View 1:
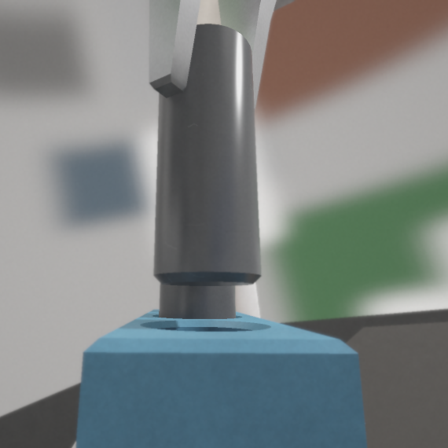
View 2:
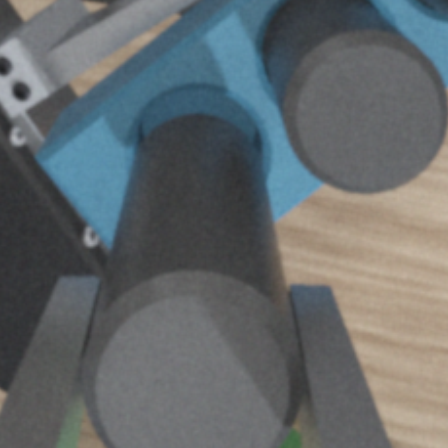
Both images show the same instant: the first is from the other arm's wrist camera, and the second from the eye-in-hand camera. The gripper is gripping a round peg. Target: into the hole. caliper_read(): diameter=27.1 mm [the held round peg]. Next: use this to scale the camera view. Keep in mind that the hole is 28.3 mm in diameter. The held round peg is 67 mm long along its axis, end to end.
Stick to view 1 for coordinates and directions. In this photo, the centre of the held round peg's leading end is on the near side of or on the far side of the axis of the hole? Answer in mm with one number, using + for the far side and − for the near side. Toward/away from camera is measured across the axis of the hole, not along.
-0.4

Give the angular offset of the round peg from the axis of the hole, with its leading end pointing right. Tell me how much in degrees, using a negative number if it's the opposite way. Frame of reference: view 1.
0
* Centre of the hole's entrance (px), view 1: (205, 324)
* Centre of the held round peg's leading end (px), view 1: (206, 284)
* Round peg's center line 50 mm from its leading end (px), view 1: (206, 106)
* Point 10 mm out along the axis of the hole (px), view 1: (205, 283)
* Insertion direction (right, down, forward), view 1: [-0.01, 0.98, -0.21]
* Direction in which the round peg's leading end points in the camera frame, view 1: [-0.01, 0.98, -0.22]
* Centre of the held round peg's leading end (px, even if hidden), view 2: (197, 176)
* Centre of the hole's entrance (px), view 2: (198, 155)
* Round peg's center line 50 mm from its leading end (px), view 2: (194, 312)
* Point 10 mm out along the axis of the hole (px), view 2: (197, 173)
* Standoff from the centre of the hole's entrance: 9.8 mm
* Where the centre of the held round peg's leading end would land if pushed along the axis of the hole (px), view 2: (197, 158)
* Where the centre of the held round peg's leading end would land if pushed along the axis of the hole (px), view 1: (207, 325)
